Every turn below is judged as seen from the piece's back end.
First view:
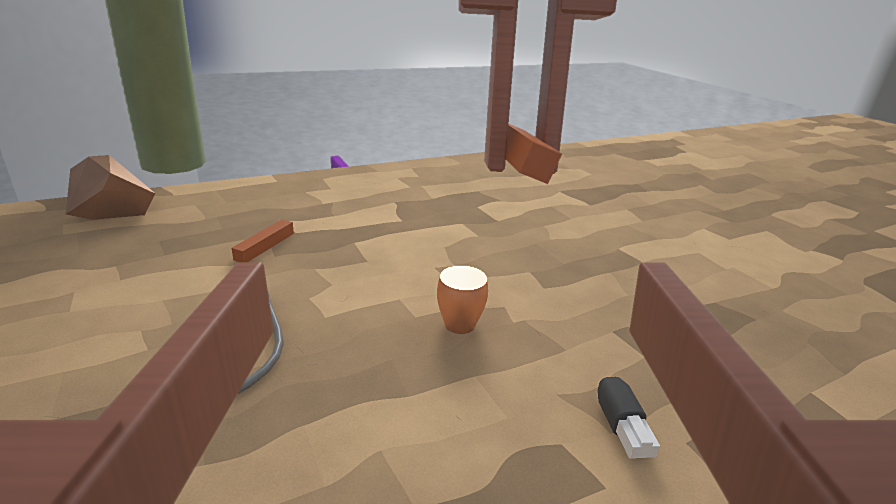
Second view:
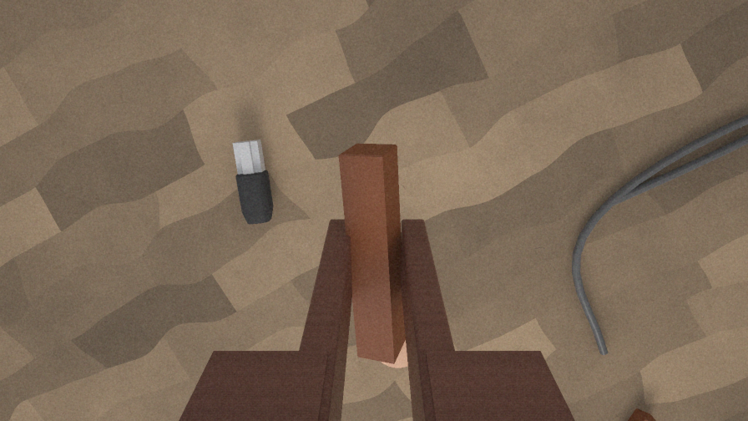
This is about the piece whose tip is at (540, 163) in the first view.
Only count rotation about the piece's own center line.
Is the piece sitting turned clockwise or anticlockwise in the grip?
anticlockwise
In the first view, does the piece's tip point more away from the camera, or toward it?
toward
